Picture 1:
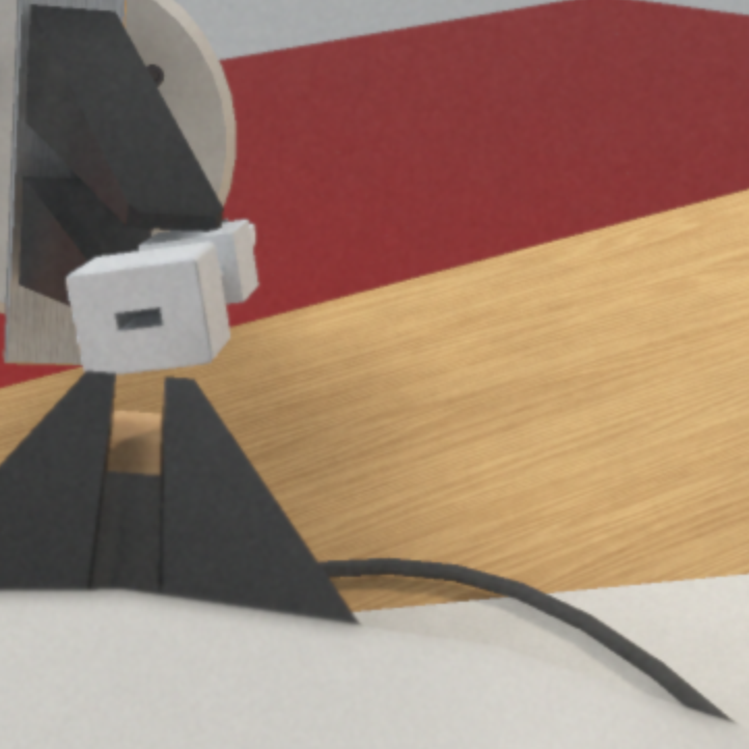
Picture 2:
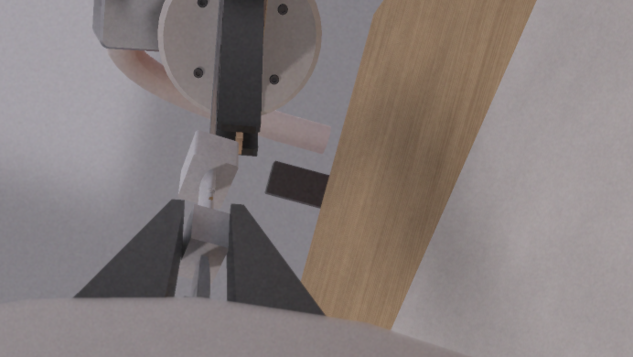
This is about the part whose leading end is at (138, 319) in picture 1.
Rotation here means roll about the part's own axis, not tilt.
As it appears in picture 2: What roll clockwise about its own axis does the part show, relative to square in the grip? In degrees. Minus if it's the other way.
15
